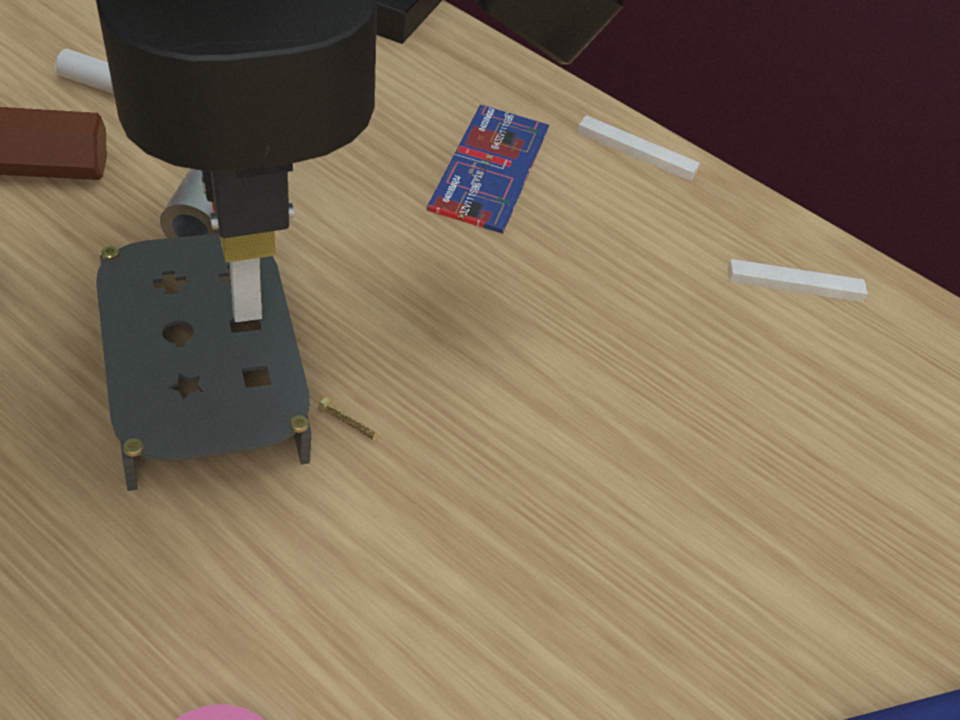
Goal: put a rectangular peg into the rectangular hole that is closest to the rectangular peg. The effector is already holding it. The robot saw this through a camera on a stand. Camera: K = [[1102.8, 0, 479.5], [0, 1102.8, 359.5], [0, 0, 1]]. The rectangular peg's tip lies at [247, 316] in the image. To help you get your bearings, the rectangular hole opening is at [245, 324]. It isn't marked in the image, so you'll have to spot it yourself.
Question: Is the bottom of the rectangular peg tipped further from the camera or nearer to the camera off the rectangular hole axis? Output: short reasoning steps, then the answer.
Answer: If it were straight, the rectangular peg would be seen about 44° from end-on
It's seen about 54° from end-on
Its rear end leans 54 - 44 = 10° further from the camera, so its bottom points nearer to the camera
Answer: nearer

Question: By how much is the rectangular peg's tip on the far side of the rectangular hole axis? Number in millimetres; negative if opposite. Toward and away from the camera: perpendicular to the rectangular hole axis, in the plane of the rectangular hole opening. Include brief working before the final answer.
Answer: Bottom at [247, 316], rectangular hole at [245, 324]
Gap along the axis ≈ 10.0 mm
Pushed straight in, it lands at [247, 338]
Its miss has a component of 13.8 px nearer to the camera
Scale that way ≈ 2.27 px/mm
Offset = 13.8 / 2.27 = 6.1 mm
Answer: -6.1

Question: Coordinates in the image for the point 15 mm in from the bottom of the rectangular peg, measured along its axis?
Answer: [245, 277]

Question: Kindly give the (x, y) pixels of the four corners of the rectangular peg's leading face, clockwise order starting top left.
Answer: [232, 314], [259, 310], [262, 319], [235, 322]

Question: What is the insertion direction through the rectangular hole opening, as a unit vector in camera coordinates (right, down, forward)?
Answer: [-0.14, 0.66, 0.74]

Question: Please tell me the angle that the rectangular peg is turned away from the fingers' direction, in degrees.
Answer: 11

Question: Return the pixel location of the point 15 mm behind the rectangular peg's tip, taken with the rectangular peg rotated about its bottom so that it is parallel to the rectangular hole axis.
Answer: [246, 282]
